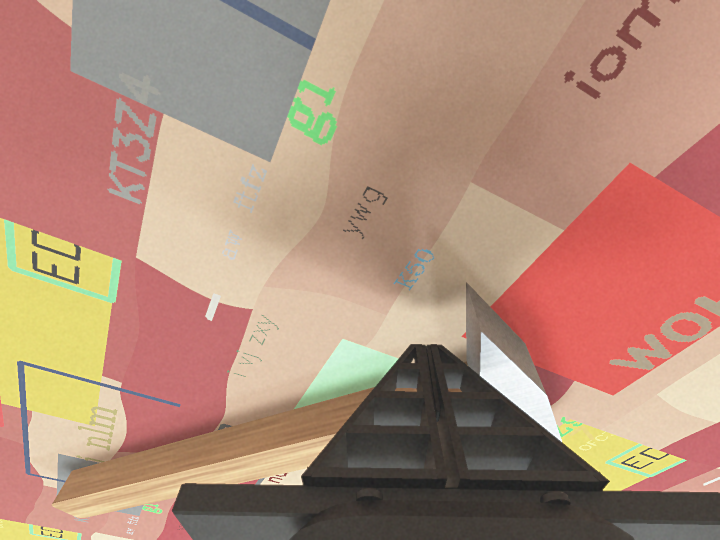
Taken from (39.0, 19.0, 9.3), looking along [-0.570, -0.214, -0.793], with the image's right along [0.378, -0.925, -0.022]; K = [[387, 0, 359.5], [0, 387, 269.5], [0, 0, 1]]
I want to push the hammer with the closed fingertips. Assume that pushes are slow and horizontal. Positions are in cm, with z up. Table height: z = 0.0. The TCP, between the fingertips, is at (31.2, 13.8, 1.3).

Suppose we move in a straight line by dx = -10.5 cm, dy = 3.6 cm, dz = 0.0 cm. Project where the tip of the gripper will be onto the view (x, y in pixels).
(238, 473)

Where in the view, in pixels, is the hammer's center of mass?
(464, 407)

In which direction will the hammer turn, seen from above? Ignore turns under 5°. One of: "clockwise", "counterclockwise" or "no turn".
counterclockwise
